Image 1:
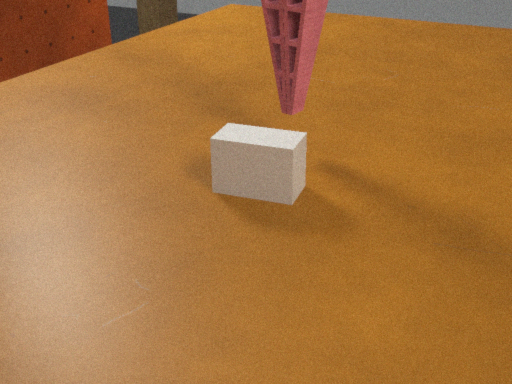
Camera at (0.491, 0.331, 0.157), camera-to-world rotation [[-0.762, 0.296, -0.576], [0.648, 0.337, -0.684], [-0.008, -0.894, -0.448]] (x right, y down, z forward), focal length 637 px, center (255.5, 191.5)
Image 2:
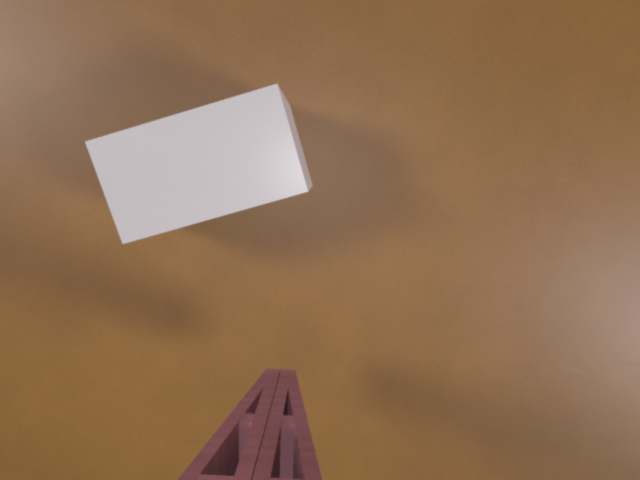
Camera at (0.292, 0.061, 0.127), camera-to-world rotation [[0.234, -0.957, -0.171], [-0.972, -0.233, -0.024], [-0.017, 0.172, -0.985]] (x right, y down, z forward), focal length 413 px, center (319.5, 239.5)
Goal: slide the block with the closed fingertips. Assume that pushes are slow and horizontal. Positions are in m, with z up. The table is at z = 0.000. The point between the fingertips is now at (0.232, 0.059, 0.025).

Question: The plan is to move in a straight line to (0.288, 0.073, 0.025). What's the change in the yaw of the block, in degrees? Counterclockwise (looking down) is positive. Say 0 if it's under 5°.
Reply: 30
